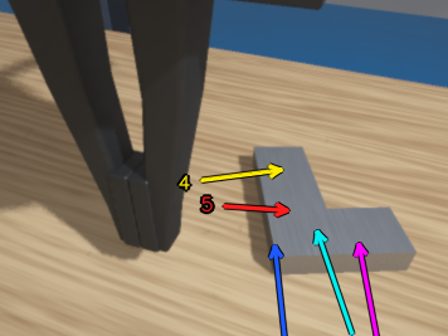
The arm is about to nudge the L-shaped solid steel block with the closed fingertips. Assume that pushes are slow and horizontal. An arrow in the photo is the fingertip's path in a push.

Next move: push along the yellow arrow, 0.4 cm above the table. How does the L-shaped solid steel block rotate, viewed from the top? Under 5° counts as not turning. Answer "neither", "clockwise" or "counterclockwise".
clockwise

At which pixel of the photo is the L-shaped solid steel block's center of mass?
[308, 210]

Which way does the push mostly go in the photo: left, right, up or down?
right
